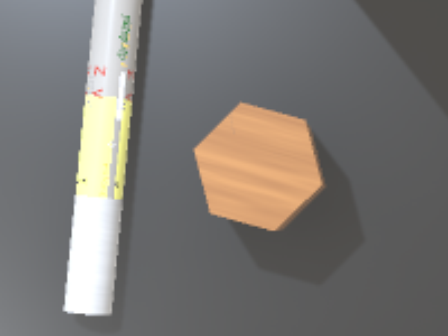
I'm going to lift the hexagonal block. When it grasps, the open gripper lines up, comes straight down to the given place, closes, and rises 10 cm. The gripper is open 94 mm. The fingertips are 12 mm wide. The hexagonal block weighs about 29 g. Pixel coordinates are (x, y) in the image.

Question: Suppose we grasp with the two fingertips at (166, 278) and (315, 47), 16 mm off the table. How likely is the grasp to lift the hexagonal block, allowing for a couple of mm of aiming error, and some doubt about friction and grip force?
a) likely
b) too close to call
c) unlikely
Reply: b
